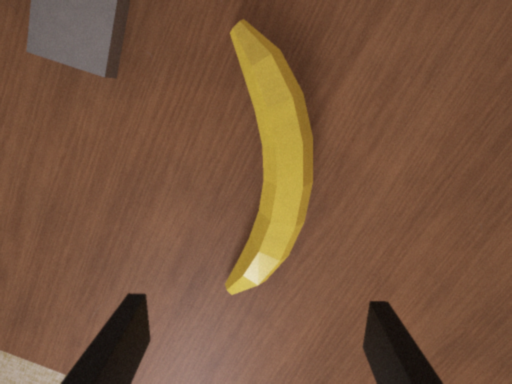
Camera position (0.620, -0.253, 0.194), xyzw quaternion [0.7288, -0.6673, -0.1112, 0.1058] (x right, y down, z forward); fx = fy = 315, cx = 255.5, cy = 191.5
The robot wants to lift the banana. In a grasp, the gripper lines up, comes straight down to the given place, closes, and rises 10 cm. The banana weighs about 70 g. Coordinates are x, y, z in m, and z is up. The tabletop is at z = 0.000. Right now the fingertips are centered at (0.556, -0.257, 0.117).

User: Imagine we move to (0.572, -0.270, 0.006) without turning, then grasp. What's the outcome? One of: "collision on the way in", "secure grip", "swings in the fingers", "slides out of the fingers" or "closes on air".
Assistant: secure grip

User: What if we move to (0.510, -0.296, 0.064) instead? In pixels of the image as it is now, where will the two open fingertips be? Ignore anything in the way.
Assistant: (265, 328) and (394, 333)

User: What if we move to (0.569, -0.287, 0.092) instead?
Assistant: (255, 247) and (434, 252)

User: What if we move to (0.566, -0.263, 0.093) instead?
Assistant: (189, 250) and (367, 255)

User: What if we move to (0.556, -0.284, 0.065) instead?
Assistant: (249, 245) and (391, 249)

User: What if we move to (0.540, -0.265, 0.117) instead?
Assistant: (176, 362) and (383, 369)

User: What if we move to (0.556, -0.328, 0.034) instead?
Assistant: (330, 225) and (447, 228)

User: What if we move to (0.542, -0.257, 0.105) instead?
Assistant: (161, 328) and (347, 334)
